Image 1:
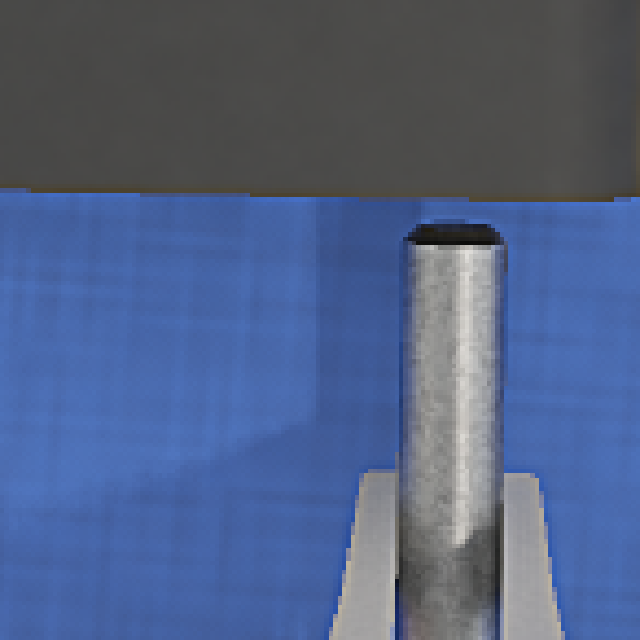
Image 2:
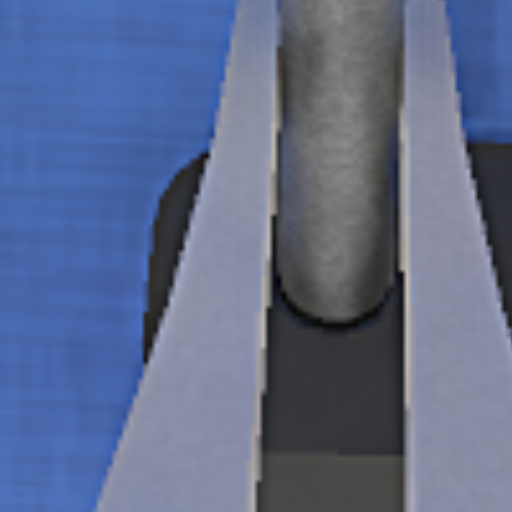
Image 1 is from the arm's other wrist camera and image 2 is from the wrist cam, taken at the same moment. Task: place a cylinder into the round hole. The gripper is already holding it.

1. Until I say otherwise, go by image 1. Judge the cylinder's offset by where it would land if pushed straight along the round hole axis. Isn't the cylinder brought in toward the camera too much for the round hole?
Yes
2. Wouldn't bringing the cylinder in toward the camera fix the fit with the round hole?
No
